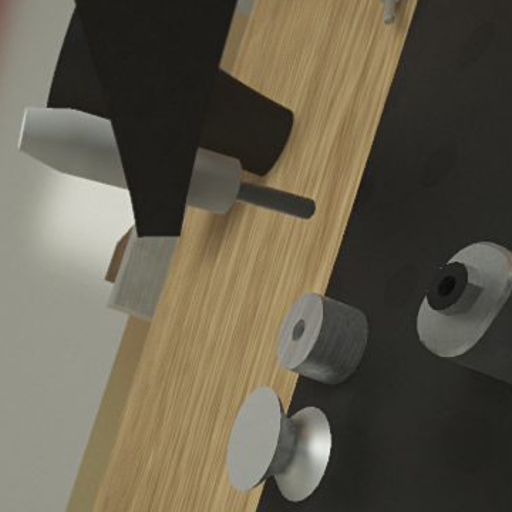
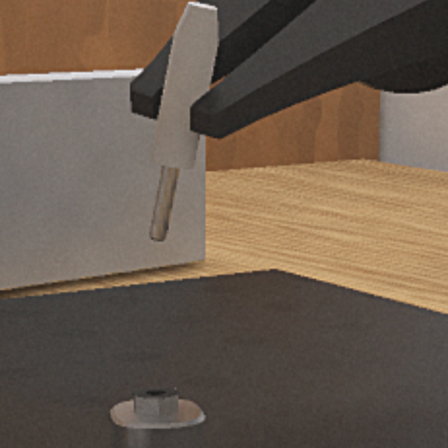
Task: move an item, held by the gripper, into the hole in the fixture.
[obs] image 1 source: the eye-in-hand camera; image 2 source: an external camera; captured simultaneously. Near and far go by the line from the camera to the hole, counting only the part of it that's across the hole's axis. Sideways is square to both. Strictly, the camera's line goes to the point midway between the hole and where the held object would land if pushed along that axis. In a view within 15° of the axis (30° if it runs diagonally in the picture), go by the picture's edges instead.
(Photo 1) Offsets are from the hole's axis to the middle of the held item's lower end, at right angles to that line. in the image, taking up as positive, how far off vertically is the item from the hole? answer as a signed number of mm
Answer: +3.2 mm

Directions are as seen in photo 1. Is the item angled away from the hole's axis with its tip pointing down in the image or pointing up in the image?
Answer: up

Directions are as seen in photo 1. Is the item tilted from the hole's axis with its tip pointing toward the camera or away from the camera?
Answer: away

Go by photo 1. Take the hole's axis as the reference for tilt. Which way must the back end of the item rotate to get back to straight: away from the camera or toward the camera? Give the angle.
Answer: Away from the camera, 10°

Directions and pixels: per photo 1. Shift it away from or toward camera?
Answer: Away

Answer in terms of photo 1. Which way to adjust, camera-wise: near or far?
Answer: Far.
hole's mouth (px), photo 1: (446, 286)
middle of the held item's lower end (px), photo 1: (311, 210)
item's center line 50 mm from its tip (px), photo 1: (48, 136)
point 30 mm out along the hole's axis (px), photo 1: (322, 234)
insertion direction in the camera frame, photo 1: [0.92, 0.32, 0.22]
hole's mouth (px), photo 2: (155, 392)
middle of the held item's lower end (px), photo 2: (157, 239)
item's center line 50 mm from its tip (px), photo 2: (199, 23)
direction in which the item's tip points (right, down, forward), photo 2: [-0.22, 0.95, 0.20]
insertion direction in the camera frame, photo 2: [-0.02, 0.99, 0.17]
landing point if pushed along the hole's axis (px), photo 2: (158, 389)
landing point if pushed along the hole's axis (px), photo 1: (458, 273)

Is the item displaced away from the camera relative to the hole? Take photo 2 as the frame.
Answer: Yes

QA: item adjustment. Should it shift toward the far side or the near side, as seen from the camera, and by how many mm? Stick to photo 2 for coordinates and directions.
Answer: Near side, 3.4 mm
